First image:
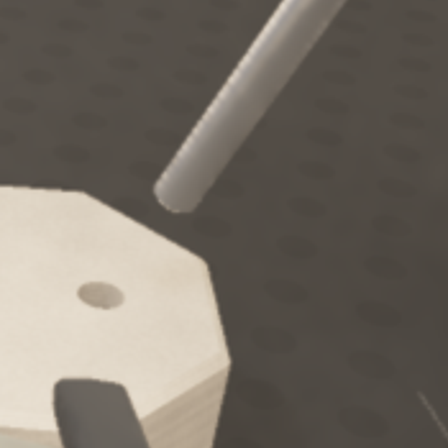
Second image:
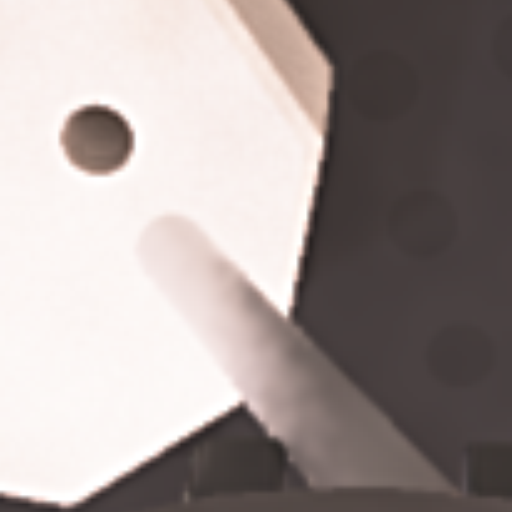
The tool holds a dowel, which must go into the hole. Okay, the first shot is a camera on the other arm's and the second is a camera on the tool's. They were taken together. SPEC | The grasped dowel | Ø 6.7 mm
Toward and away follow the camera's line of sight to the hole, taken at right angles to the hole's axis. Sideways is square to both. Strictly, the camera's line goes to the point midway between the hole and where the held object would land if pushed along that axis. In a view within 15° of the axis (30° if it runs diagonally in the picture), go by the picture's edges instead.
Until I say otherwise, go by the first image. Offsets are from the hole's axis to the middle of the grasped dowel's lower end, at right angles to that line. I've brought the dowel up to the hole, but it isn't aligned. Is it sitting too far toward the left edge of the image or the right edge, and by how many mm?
The right edge, 8.3 mm

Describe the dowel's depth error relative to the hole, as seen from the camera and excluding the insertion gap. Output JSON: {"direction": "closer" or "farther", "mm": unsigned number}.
{"direction": "closer", "mm": 6.4}

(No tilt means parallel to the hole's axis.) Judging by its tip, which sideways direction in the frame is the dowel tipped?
Left

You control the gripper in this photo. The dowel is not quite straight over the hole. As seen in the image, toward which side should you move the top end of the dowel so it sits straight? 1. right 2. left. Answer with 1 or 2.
2

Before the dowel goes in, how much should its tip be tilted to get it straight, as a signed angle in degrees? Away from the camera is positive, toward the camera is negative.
-5°

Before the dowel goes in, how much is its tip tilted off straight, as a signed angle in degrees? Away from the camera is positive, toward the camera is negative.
+5°
